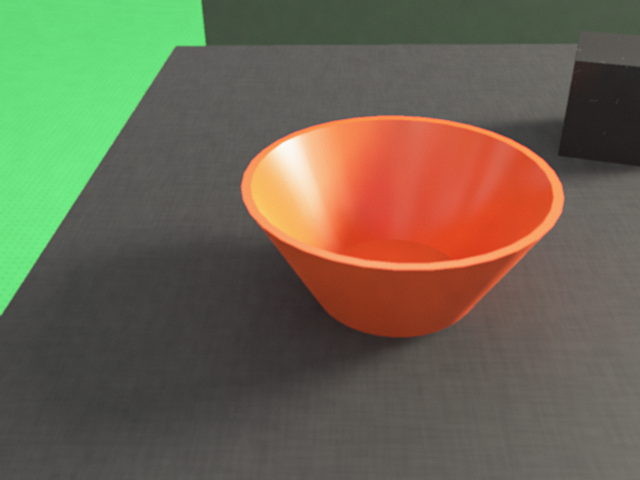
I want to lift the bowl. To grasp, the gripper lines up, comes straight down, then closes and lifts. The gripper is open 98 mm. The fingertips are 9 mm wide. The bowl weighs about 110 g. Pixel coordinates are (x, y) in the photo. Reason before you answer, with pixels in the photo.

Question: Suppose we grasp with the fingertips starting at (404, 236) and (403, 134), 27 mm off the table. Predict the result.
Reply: Way in: clear.
The fingers overlap it by 24 mm from their tips.
Width at the pads: 13 mm
Once gripped, the pads press on it about 30° from head-on.
Weight: about 110 g
Center of mass: (396, 240), 53 mm horizontally from the middle of where it's gripped
That's more twist than the pads can resist.
Answer: It swings in the fingers, since they grip too far from its center of mass.
